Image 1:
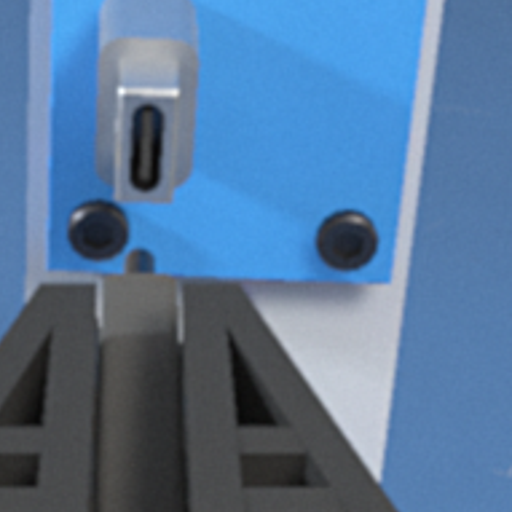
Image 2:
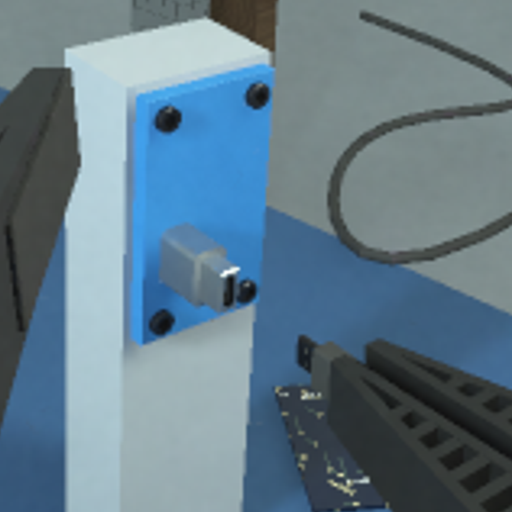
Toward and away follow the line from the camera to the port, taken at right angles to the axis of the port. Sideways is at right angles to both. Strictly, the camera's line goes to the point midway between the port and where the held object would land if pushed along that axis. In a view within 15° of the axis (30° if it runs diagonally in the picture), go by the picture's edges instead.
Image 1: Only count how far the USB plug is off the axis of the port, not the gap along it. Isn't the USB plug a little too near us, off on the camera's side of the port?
No

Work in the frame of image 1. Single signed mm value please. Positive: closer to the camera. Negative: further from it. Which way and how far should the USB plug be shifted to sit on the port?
0.8

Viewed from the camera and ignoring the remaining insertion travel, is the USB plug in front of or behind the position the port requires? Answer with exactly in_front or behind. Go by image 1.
behind

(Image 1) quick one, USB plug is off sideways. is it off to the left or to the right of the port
to the left

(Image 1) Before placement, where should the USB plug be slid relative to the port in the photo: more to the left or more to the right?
It should be slid more to the right.

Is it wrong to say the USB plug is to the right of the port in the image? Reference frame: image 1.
Yes
